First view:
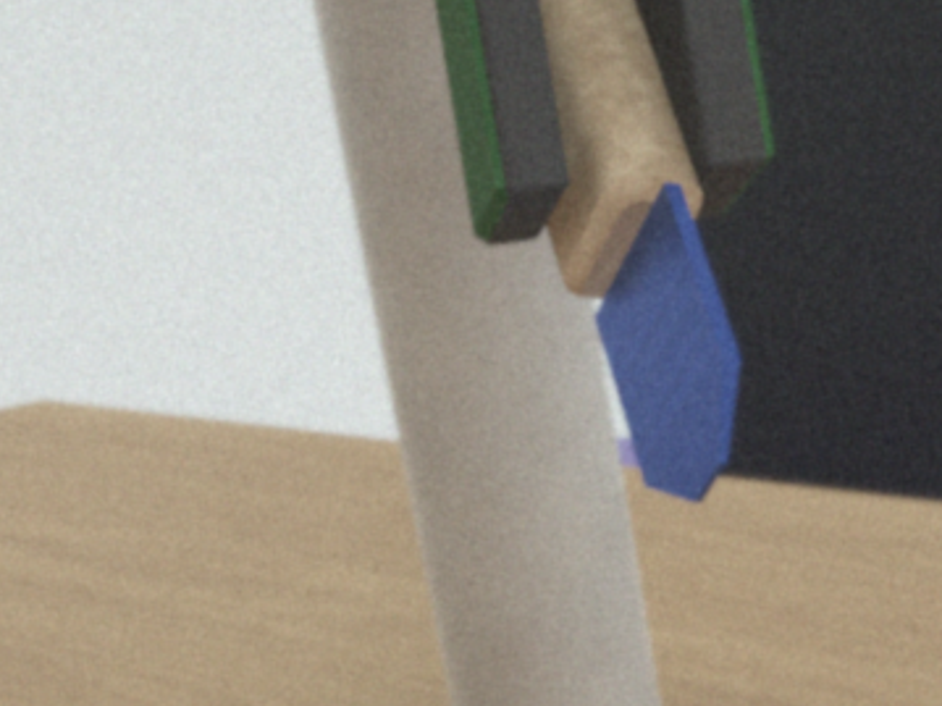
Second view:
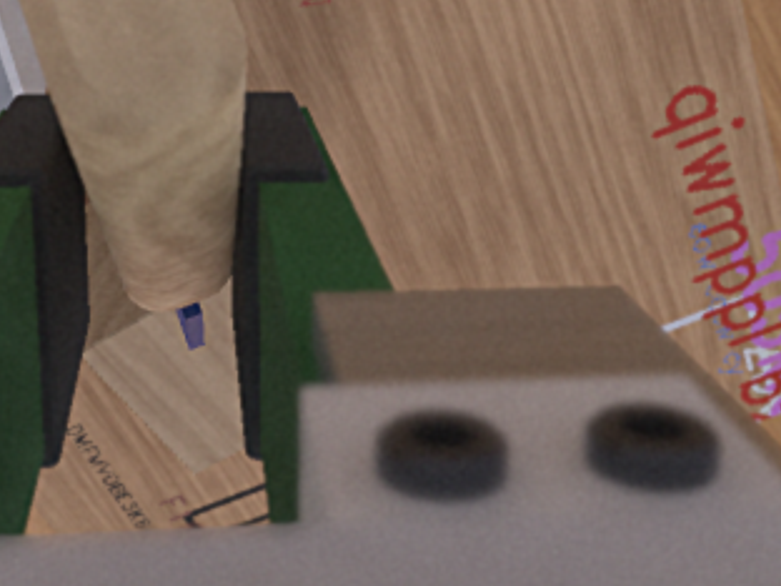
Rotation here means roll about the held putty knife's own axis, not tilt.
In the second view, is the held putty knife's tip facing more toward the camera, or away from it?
Away
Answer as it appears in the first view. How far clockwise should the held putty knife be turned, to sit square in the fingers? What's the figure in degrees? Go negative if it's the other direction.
-18
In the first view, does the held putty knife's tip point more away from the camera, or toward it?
Toward
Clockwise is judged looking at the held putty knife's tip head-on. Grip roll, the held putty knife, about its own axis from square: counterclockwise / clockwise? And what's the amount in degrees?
Clockwise, 18°
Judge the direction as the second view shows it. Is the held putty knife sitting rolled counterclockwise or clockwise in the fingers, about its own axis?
Counterclockwise
